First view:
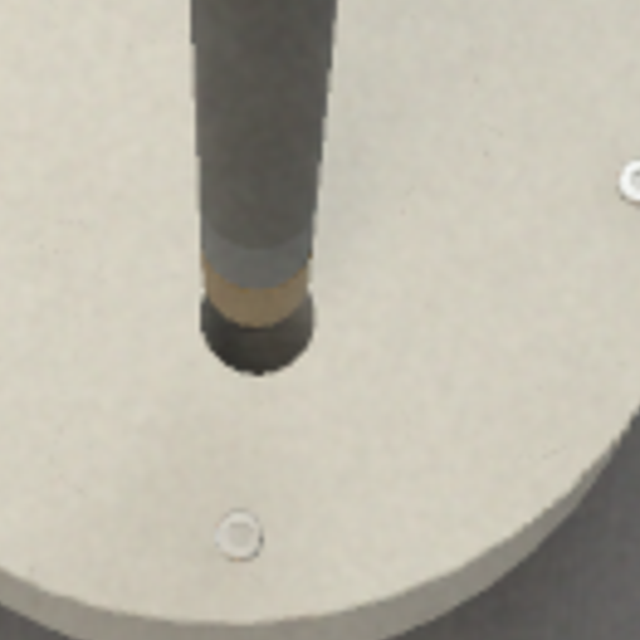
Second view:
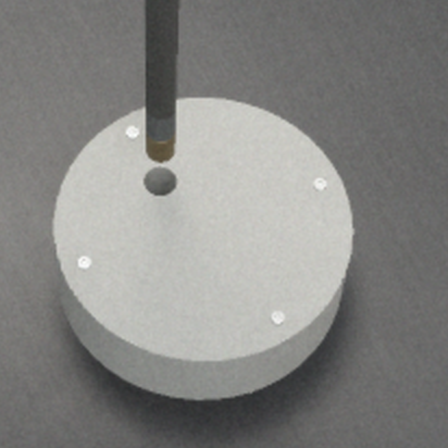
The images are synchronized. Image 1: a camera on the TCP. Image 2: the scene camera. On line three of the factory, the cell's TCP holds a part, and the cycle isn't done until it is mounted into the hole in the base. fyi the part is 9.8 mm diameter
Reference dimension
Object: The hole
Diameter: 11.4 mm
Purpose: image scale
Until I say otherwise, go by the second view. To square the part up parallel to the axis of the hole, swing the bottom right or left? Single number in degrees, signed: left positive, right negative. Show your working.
Bottom at (160,151)
50 mm back along its center line: (161,66)
If it were straight, that would be at (163,66)
The difference has a component of 1.8 px left
At about 3.29 px/mm, that's 1.8 / 3.29 = 0.5 mm
Its tail end leans asin(0.5 / 50) = 1° that way, so its bottom points right
=> +1
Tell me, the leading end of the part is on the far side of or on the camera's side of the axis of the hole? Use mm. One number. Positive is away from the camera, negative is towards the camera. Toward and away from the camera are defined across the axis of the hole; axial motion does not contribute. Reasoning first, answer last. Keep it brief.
The second view: bottom at (160,151), hole at (160,181)
The first view: bottom at (255,274), hole at (257,316)
Let g be the gap along the axis, d the offset away from the second view's camera, and s the offset to the right in the second view
s ≈ -0.3 mm
In the second view it looks 9.8 mm out along the axis: 0.5 g + 0.87 d = 9.8
In the first view it looks 3.7 mm out along the axis: 0.23 g - 0.8 d + 0.55 s = 3.7
Solving: g = 18.7 mm, d = 0.5 mm
=> +0.5
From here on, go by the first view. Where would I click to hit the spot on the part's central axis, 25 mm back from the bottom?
(257,198)
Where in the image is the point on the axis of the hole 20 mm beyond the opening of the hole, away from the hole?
(256,263)
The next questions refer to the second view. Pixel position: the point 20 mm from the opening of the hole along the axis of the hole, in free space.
(161,150)
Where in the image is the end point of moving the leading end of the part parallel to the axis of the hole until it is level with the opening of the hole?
(159,179)
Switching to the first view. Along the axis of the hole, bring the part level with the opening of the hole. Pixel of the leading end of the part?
(256,323)
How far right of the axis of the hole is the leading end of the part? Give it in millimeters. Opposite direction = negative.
-0.1
